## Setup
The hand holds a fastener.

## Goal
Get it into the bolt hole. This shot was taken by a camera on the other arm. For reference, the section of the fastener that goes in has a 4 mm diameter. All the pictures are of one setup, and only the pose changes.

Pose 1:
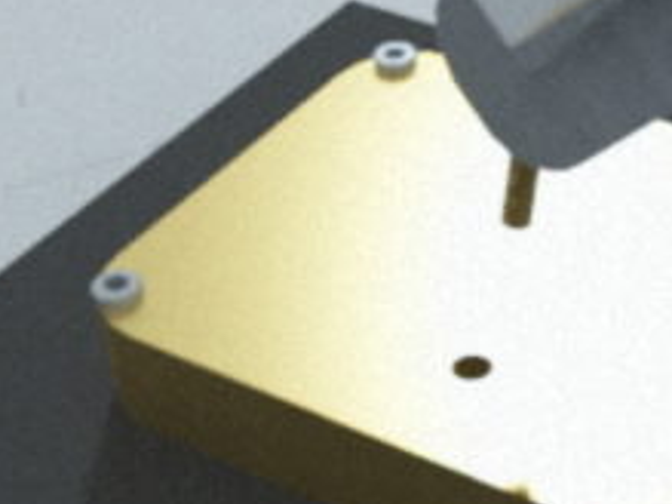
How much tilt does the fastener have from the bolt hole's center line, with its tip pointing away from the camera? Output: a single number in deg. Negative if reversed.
-4
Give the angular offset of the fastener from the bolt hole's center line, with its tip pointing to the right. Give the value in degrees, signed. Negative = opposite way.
-9
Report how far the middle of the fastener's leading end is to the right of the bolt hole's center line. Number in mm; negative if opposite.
6.0
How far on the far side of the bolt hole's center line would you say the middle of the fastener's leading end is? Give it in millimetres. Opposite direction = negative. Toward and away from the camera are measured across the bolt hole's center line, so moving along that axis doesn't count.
2.1
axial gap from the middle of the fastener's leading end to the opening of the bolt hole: 19.1 mm

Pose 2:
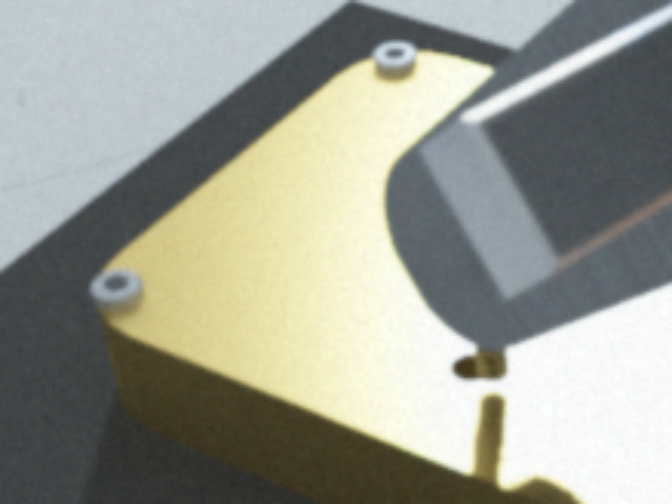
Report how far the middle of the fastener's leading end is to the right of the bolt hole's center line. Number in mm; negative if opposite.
2.5
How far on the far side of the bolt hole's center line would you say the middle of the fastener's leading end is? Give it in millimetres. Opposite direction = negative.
-3.5
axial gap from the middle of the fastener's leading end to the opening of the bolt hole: 2.0 mm

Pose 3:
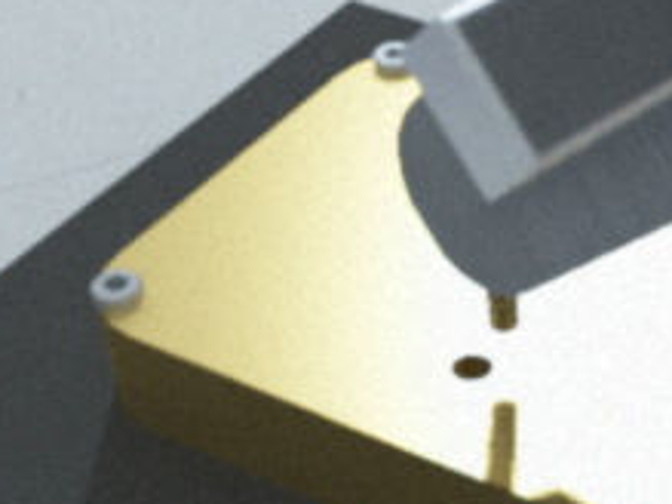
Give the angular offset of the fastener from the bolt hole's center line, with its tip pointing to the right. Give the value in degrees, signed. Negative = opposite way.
1
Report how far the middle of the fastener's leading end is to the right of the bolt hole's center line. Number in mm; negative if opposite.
4.1
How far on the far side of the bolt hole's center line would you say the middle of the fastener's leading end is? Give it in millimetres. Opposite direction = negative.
0.3
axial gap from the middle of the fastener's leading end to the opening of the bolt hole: 6.1 mm

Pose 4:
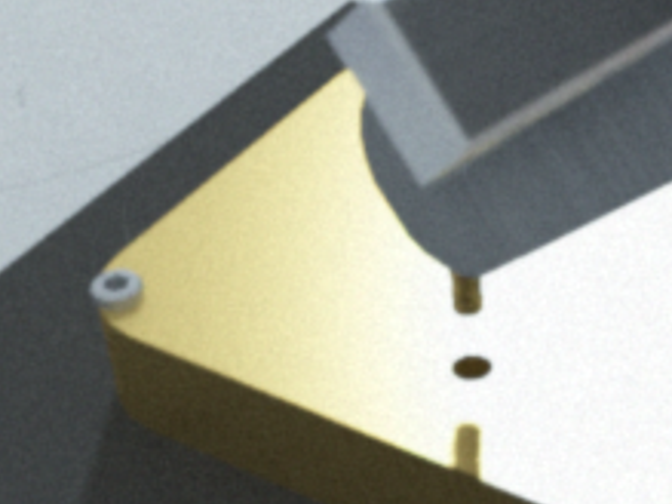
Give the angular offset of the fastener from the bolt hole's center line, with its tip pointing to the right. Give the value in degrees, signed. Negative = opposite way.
0
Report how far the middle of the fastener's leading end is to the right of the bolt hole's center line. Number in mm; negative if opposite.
0.0
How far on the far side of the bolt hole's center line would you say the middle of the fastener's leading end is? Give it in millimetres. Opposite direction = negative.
0.0
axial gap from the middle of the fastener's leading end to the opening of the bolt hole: 8.9 mm

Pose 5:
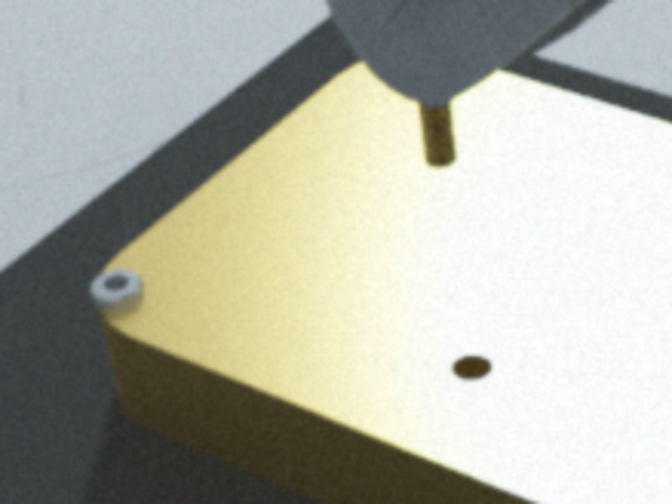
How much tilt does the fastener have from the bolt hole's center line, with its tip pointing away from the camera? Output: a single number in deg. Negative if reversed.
-2
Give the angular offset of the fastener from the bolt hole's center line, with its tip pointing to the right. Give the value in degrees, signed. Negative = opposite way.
2
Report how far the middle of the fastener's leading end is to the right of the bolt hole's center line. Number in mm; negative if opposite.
-1.9
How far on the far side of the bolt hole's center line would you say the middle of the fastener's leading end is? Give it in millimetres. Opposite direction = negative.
2.0
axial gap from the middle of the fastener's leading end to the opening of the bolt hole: 28.1 mm
